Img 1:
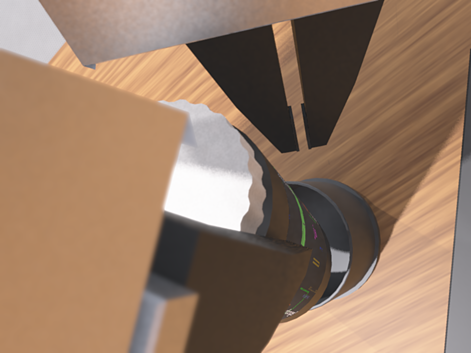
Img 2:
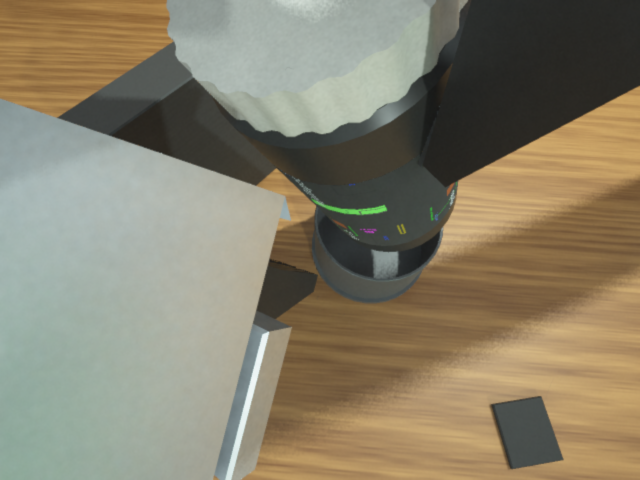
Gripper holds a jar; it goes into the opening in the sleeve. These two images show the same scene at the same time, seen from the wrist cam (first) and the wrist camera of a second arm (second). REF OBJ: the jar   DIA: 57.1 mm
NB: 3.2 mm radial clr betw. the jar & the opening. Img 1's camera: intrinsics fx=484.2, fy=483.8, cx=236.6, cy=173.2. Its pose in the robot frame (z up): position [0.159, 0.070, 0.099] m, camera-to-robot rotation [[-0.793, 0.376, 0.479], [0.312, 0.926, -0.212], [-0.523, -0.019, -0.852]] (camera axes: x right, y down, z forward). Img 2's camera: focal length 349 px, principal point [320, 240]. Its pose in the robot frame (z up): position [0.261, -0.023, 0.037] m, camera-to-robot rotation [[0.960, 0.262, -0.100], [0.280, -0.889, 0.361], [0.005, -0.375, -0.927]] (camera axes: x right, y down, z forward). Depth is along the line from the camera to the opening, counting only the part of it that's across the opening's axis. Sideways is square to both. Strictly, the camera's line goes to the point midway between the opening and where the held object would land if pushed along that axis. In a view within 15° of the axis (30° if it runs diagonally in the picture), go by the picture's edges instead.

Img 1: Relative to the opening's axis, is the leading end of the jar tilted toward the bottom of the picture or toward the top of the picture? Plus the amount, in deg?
14° down
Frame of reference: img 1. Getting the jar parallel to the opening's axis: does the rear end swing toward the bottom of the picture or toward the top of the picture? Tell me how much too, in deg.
14° down
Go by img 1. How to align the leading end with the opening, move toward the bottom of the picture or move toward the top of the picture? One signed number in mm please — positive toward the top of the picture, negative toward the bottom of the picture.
5.1
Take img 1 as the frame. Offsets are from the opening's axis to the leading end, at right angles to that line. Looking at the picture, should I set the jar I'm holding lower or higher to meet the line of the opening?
higher
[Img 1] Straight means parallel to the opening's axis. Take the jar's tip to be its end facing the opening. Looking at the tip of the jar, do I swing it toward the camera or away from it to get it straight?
Toward
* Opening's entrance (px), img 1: [288, 246]
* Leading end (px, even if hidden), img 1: [272, 261]
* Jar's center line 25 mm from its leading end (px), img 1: [256, 252]
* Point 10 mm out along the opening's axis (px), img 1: [280, 248]
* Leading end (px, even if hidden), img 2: [391, 193]
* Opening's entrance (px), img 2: [378, 218]
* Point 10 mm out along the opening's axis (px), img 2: [382, 209]
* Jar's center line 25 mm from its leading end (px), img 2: [383, 171]
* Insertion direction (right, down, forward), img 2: [-0.01, 0.37, 0.93]
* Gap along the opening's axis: 18.7 mm
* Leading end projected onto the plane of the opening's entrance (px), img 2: [384, 211]
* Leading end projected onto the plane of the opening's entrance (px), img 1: [289, 256]
